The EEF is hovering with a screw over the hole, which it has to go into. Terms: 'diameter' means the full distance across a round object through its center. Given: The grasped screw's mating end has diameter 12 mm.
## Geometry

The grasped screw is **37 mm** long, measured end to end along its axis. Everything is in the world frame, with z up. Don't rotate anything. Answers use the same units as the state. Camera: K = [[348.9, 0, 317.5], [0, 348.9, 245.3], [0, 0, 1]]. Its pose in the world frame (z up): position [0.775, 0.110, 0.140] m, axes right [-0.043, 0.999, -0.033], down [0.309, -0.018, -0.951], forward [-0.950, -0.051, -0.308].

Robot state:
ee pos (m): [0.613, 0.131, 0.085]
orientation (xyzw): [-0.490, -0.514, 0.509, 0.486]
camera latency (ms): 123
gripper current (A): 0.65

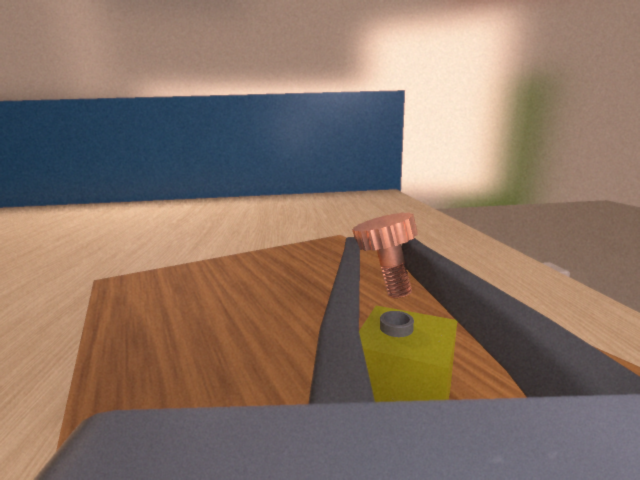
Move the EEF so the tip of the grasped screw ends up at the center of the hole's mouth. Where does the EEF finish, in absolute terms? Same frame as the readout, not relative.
[0.610, 0.131, 0.069]
